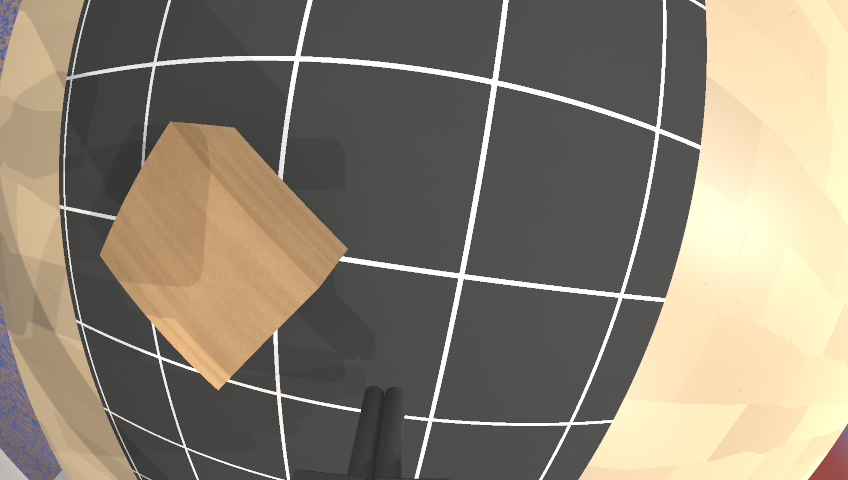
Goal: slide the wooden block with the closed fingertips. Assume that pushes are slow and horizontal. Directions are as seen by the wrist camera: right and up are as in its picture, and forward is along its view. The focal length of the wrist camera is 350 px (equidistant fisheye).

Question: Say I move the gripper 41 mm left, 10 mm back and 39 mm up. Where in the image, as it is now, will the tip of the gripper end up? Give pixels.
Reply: [239, 276]

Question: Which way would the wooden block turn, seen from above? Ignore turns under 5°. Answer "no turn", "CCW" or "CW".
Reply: no turn

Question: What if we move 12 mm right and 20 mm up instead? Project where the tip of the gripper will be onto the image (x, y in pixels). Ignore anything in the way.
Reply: [424, 340]

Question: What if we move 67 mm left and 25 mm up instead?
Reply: [194, 311]
